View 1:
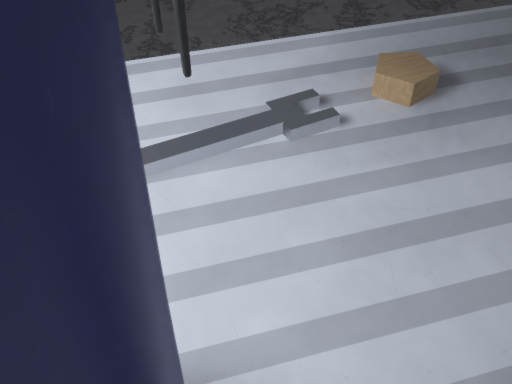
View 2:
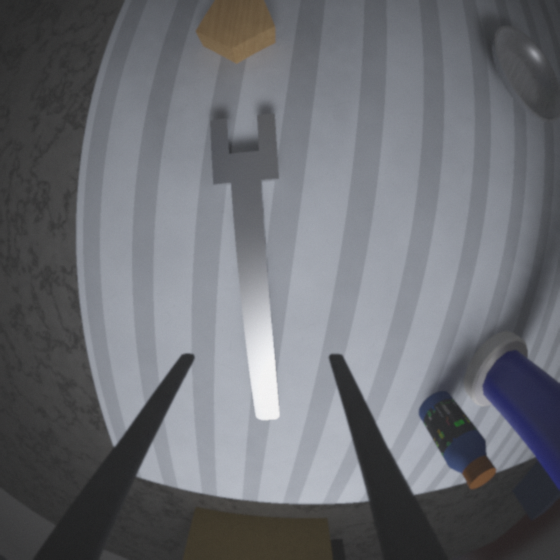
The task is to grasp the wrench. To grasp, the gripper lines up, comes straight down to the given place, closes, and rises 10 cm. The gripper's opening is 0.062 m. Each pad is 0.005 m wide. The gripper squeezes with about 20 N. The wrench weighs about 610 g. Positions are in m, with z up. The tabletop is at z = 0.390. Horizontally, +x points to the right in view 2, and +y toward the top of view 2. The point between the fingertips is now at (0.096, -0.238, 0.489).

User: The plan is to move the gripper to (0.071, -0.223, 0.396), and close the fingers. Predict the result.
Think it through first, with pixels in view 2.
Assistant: Open fingertips: (196, 276) and (276, 275)
Their height above the table: 0.006 m
Way in: clear.
The fingers overlap it by 0.007 m from their tips.
Width at the pads: 0.021 m
Once gripped, the pads press on it head-on.
Weight: about 610 g
Center of mass: (253, 272), 0.003 m horizontally from the middle of where it's gripped
The pads can hold that.
Answer: It's held firmly, and lifts cleanly.

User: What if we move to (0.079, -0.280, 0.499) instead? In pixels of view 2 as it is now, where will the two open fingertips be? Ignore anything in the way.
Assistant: (172, 429) and (291, 436)

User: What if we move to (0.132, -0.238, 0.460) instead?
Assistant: (272, 332) and (381, 328)

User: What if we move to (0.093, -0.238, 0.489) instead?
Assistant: (189, 356) and (322, 357)

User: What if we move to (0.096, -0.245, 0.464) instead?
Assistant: (208, 344) and (320, 343)

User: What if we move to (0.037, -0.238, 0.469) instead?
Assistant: (113, 332) and (210, 337)

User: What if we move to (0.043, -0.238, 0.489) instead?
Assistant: (103, 348) and (213, 356)

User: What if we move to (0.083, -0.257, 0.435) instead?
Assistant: (202, 339) and (294, 340)

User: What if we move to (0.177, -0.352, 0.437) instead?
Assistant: (330, 439) and (399, 431)
